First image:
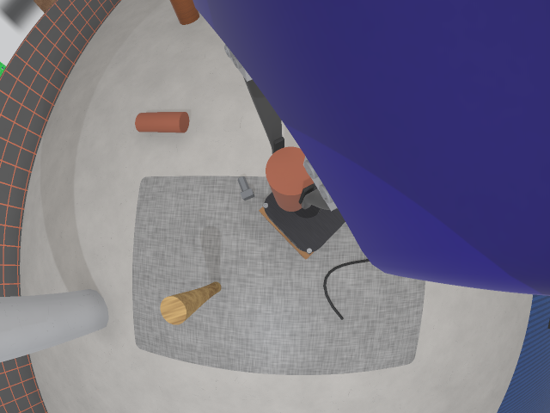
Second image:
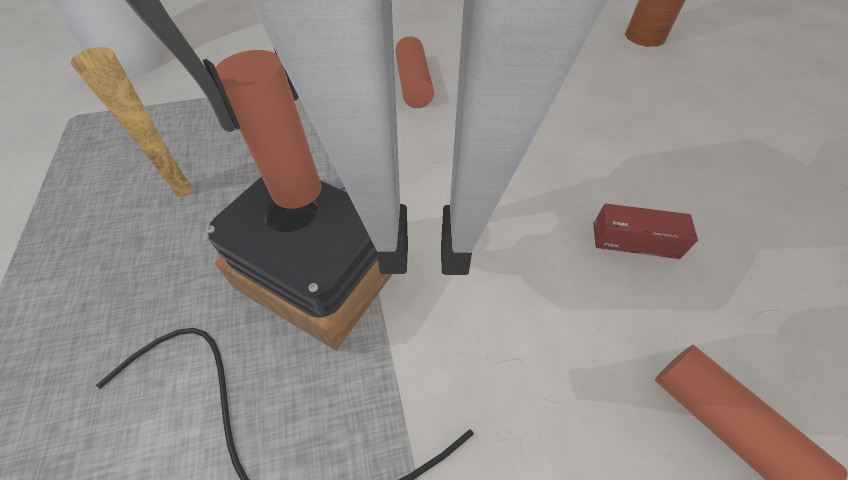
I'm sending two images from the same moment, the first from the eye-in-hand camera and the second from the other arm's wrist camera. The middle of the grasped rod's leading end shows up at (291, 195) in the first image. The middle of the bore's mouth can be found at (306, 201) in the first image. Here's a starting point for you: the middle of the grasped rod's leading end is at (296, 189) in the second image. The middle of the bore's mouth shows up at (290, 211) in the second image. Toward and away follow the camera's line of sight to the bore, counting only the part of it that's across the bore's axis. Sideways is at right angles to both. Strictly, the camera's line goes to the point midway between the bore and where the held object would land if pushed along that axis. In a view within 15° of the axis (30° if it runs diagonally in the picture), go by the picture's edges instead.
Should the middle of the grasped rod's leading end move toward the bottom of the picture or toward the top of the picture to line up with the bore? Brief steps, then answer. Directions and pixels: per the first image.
Lower end at (291, 195), bore at (306, 201)
Gap along the axis ≈ 2.3 mm
Pushed straight in, it lands at (291, 195)
Its miss has a component of 5.7 px toward the top of the picture
Scale that way ≈ 1.0 px/mm
Offset = 5.7 / 1.0 = 5.7 mm
Answer: Down

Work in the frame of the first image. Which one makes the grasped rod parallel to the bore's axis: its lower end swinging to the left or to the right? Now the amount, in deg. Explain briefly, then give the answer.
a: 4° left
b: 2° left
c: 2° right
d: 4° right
Lower end at (291, 195)
50 mm back along its center line: (291, 183)
If it were straight, that would be at (293, 181)
The difference has a component of 1.9 px to the left
At about 1.31 px/mm, that's 1.9 / 1.31 = 1.5 mm
Its upper end leans asin(1.5 / 50) = 2° that way, so its lower end points to the right
Answer: b

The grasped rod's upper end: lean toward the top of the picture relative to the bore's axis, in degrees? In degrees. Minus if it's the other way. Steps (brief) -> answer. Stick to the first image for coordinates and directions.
Lower end at (291, 195)
50 mm back along its center line: (291, 183)
If it were straight, that would be at (293, 181)
The difference has a component of 2.0 px toward the bottom of the picture
At about 1.26 px/mm, that's 2.0 / 1.26 = 1.6 mm
Its upper end leans asin(1.6 / 50) = 2° that way, so its lower end points toward the top of the picture
Answer: -2
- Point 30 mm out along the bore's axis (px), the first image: (309, 194)
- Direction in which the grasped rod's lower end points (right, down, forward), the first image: [0.07, 0.14, 0.99]
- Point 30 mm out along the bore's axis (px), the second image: (277, 176)
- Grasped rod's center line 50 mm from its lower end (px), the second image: (270, 125)
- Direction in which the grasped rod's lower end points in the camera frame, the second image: [0.03, 0.60, 0.80]
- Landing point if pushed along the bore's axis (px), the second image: (297, 192)

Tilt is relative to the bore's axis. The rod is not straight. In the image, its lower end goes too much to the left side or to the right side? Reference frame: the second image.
right

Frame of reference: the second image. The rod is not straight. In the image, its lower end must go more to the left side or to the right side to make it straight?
left
